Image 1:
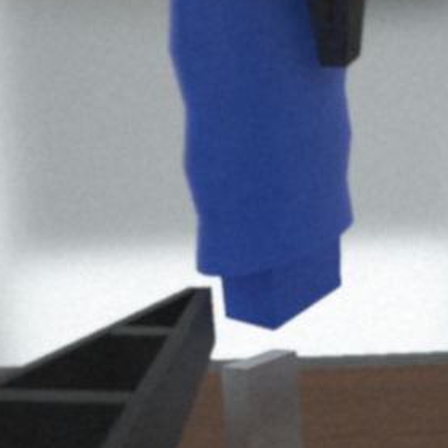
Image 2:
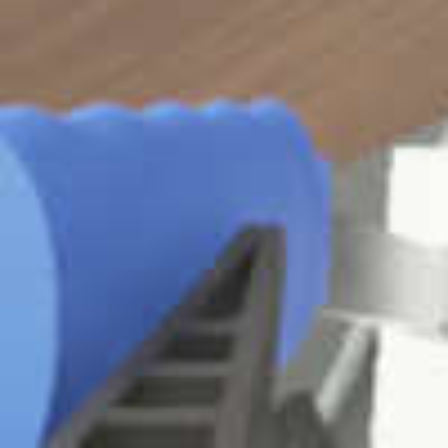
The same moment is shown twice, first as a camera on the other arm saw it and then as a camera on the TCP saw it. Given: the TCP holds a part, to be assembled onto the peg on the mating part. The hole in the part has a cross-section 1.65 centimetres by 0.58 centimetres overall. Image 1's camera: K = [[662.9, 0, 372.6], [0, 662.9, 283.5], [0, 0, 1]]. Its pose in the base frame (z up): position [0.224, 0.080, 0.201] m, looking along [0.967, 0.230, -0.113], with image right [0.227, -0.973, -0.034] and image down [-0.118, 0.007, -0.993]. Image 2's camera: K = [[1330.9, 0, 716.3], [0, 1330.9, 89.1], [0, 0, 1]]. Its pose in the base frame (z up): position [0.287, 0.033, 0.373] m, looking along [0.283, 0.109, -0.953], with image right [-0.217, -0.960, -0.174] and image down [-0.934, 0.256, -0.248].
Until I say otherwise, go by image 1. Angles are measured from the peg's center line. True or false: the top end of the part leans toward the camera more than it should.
True

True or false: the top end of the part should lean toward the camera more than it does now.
False

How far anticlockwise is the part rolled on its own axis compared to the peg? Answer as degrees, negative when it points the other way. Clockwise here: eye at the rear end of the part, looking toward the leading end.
-3

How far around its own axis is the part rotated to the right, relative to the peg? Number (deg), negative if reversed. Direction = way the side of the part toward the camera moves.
-3
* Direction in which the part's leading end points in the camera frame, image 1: [0.01, 0.92, 0.40]

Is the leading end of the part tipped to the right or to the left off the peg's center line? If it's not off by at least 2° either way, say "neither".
neither

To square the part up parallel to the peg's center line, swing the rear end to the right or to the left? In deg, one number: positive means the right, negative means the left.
+1
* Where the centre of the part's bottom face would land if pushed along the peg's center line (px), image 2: (323, 238)

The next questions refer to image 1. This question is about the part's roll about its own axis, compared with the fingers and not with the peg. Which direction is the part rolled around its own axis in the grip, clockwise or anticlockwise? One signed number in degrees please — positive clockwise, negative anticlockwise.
+2
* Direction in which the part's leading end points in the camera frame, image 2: [0.02, 0.00, 1.00]
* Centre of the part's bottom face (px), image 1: (286, 301)
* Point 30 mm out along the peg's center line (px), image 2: (193, 225)
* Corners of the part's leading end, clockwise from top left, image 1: (222, 318), (295, 275), (343, 286), (275, 333)
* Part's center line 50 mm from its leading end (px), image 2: (146, 274)
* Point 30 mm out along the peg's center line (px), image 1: (252, 195)

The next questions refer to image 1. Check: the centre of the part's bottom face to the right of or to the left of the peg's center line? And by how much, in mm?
Right, 5.1 mm
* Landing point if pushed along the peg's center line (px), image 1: (288, 356)
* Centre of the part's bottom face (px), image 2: (292, 229)
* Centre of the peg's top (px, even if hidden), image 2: (295, 253)
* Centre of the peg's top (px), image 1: (261, 357)
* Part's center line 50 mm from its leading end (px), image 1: (266, 10)
